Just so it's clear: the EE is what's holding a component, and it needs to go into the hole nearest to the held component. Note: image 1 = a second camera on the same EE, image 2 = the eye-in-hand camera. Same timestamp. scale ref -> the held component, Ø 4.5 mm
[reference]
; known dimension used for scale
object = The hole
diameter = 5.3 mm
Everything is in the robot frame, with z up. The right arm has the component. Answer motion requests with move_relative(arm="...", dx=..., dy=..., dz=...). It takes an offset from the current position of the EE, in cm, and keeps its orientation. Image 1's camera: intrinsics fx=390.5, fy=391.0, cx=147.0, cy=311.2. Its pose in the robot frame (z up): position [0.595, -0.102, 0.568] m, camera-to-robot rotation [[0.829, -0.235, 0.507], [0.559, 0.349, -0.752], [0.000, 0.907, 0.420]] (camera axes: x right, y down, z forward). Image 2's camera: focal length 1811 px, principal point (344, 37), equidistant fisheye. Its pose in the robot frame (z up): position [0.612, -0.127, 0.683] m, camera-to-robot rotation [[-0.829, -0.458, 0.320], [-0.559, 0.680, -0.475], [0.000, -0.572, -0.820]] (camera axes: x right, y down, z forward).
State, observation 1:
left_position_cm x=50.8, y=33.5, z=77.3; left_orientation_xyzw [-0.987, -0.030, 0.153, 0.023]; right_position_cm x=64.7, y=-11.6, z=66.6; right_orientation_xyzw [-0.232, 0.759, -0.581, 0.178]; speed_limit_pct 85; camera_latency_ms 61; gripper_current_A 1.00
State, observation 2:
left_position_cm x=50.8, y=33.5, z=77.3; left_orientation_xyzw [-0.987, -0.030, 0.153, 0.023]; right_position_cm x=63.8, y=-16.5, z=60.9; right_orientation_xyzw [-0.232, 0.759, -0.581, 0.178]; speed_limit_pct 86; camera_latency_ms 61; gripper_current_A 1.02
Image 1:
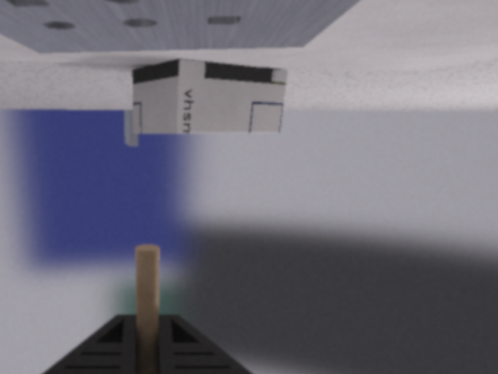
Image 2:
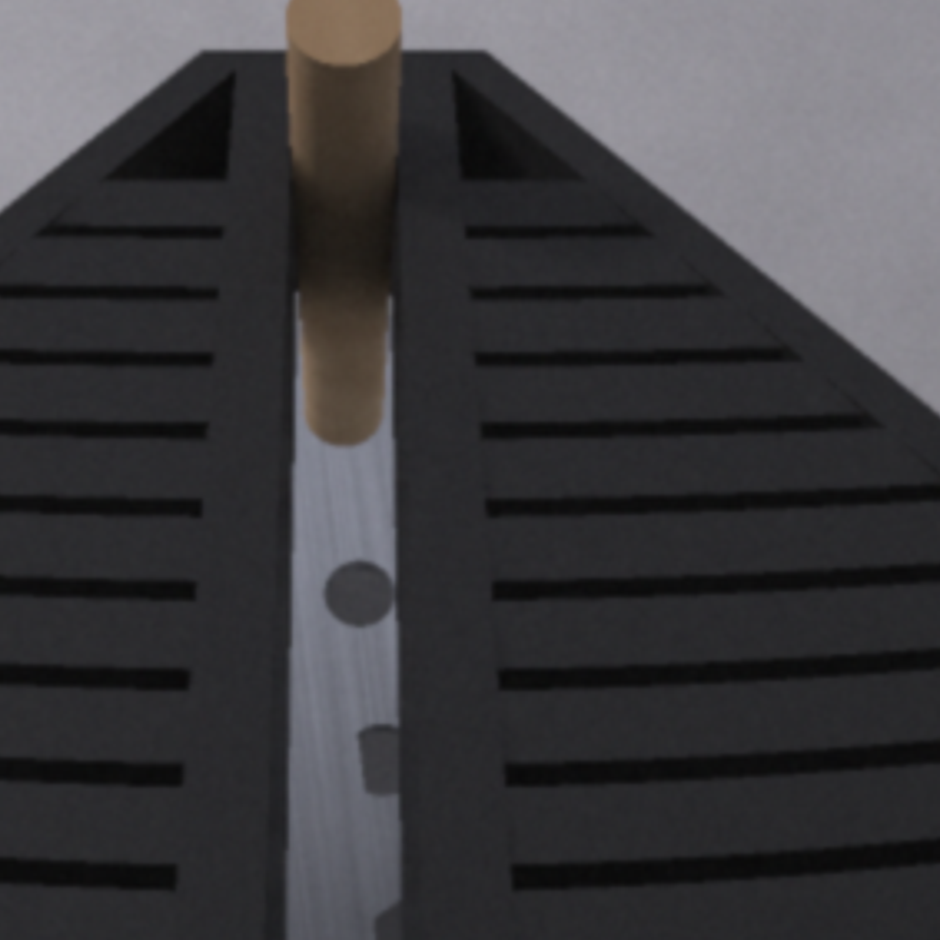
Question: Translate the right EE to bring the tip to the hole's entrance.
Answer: move_relative(arm="right", dx=-0.1, dy=-0.1, dz=-3.5)
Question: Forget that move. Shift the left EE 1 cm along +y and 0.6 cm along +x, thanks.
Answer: move_relative(arm="left", dx=0.6, dy=1.0, dz=0.0)
